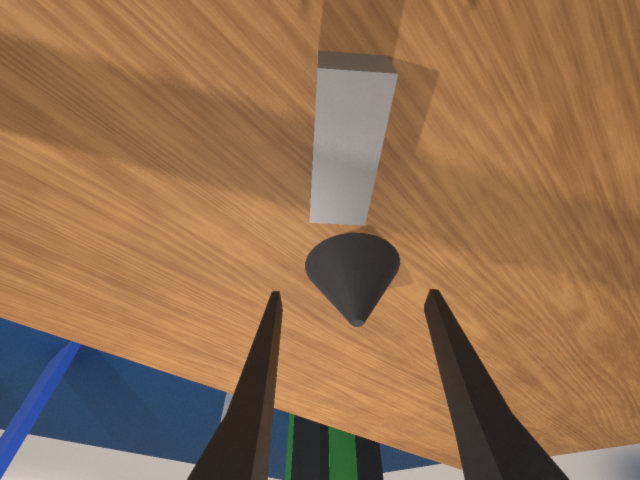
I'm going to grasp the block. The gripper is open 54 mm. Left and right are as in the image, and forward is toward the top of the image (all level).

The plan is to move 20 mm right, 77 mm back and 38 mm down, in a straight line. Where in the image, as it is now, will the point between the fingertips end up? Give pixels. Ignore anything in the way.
(370, 320)

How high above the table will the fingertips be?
45 mm

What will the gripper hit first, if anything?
Nothing

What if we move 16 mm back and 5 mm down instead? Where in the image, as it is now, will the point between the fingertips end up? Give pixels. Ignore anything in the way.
(349, 310)

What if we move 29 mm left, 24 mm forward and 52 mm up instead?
(235, 446)
